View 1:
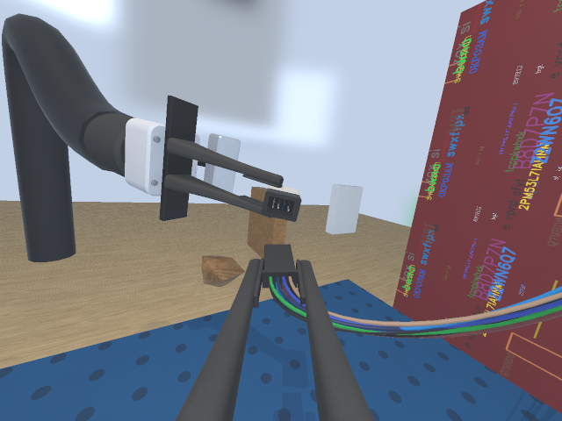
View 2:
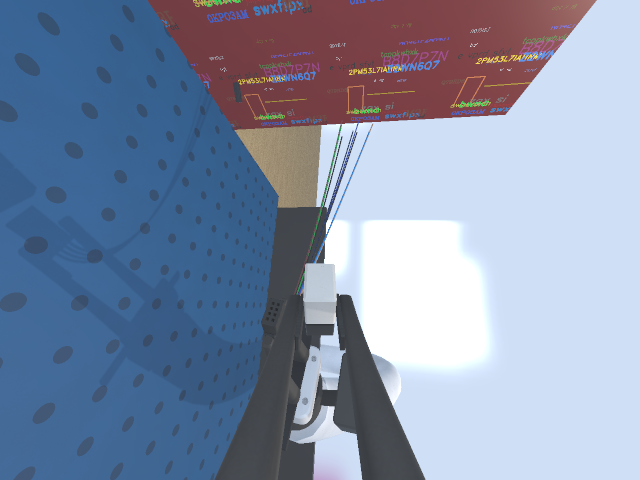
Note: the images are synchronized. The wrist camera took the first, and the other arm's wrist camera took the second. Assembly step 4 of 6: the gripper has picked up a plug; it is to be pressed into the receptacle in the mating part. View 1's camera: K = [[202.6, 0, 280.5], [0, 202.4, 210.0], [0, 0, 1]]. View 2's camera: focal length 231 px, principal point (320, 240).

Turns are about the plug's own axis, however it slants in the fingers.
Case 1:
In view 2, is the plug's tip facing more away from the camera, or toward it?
toward
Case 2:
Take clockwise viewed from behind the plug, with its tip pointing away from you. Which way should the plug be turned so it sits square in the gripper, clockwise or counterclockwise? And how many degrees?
0 deg
